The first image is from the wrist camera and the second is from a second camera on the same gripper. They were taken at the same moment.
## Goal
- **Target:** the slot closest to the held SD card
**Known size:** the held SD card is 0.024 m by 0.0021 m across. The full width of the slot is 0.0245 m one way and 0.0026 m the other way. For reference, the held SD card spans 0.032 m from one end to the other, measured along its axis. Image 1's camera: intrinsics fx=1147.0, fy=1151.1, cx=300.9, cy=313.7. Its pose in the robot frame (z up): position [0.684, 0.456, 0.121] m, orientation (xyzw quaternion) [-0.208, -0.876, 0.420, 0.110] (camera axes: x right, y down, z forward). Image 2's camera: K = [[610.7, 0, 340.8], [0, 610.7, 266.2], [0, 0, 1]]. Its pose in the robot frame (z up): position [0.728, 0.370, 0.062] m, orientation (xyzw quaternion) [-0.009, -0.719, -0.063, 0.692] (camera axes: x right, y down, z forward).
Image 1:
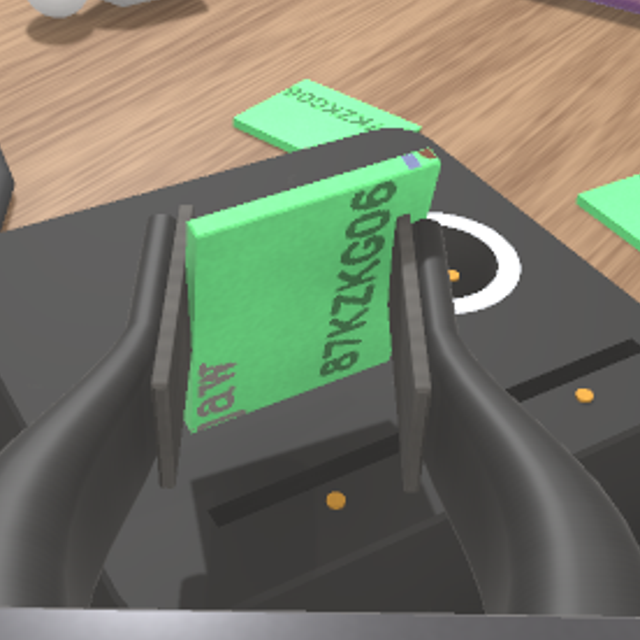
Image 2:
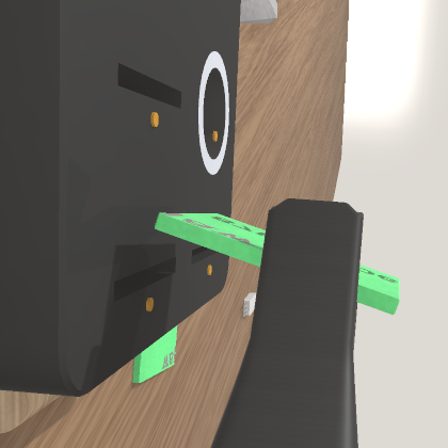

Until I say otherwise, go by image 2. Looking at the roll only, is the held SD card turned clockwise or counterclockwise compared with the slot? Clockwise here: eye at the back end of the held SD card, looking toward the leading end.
Clockwise
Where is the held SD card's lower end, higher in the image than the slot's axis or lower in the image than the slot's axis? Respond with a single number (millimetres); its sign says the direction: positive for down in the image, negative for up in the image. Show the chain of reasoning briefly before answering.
Leading end at (188, 219), slot at (149, 276)
Gap along the axis ≈ 5.0 mm
Pushed straight in, it lands at (154, 216)
Its miss has a component of 59.8 px up in the image
Scale that way ≈ 6.9 px/mm
Offset = 59.8 / 6.9 = 8.7 mm
So: -8.7
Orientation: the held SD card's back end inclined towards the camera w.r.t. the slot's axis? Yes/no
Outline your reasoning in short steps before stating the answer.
If it were straight, the held SD card would be seen about 74° from end-on
It's seen about 72° from end-on
Its back end leans 74 - 72 = 2° towards the camera, so its leading end points away from the camera
So: Yes
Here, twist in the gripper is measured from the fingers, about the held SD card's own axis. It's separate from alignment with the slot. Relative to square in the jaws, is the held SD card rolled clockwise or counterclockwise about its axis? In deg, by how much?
27° counterclockwise
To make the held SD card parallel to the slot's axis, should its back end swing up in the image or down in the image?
Up
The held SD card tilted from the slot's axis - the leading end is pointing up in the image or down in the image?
Up
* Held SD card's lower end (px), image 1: (288, 389)
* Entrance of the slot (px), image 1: (315, 476)
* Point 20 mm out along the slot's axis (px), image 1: (321, 331)
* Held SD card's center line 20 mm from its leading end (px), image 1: (305, 275)
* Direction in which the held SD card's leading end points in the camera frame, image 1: [-0.09, 0.59, 0.80]
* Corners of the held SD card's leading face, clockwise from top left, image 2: (158, 212), (215, 212), (211, 224), (153, 228)
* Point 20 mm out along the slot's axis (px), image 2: (286, 287)
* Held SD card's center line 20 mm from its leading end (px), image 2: (318, 266)
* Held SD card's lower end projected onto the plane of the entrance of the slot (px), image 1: (288, 422)
